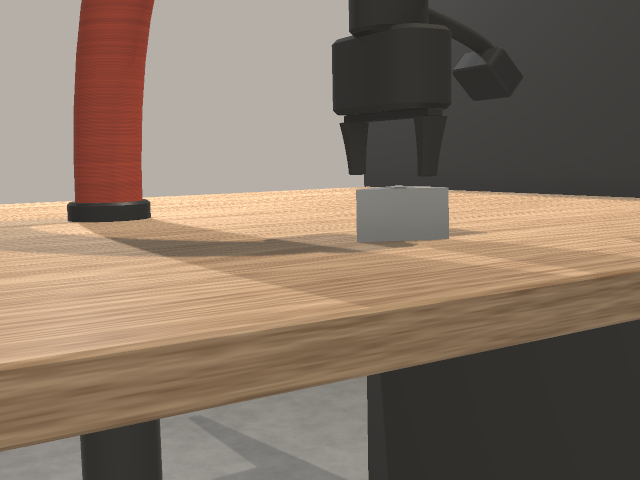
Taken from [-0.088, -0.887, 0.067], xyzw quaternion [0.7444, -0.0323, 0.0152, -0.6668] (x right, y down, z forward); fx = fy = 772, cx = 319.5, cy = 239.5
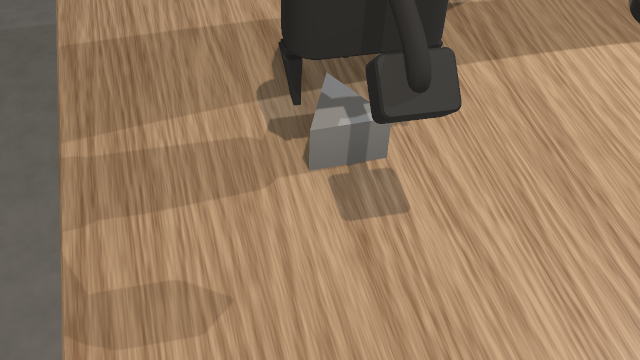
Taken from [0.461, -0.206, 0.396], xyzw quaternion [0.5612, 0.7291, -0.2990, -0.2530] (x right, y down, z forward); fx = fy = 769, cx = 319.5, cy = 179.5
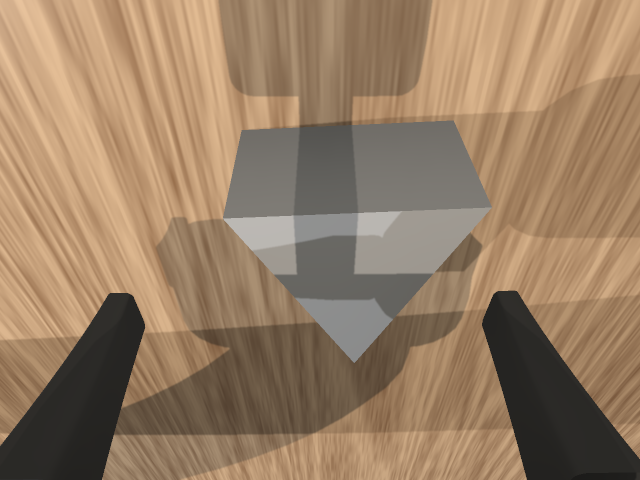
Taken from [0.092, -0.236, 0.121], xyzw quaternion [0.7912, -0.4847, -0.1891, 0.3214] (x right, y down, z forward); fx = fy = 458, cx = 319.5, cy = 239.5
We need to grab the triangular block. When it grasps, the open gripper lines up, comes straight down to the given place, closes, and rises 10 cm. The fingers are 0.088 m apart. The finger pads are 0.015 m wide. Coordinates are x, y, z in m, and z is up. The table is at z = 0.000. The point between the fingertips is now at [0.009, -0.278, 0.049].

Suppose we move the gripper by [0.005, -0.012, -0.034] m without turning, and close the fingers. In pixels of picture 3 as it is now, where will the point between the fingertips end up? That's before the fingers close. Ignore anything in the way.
[355, 221]

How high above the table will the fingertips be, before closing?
0.015 m

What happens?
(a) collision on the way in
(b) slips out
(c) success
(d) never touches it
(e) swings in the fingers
c

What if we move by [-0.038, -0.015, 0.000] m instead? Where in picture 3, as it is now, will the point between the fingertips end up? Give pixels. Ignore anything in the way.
[301, 388]

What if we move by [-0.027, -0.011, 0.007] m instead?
[305, 391]

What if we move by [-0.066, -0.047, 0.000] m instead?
[345, 440]

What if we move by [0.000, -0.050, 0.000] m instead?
[469, 356]

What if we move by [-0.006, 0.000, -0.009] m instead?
[304, 295]
